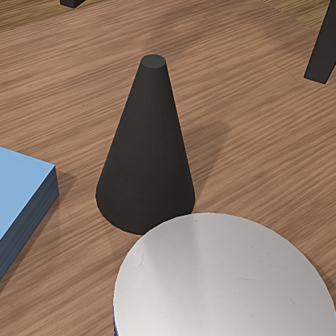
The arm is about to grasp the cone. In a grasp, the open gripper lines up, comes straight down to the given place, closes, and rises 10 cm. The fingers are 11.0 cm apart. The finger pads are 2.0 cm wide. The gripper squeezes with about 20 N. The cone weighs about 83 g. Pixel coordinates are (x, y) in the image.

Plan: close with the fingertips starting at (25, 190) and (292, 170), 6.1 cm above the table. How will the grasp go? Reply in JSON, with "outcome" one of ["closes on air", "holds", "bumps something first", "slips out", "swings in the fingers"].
{"outcome": "closes on air"}
